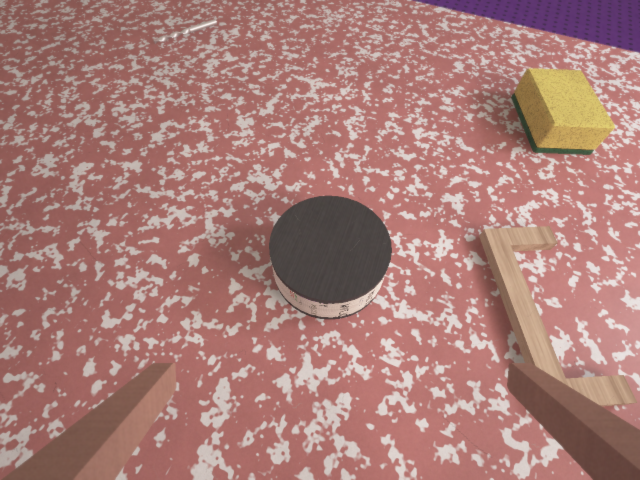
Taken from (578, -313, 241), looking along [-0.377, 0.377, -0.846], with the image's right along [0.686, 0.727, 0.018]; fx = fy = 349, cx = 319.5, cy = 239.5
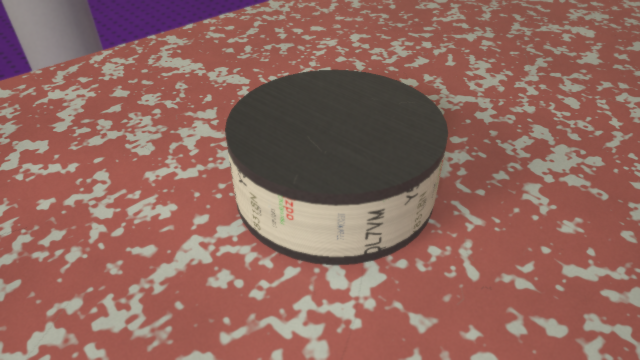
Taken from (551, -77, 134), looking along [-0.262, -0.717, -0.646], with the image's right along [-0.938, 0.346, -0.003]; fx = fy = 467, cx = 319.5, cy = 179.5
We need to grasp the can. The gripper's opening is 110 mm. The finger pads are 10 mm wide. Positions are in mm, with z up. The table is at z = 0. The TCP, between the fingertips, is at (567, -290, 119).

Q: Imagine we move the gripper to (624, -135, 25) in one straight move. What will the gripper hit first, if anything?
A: Nothing
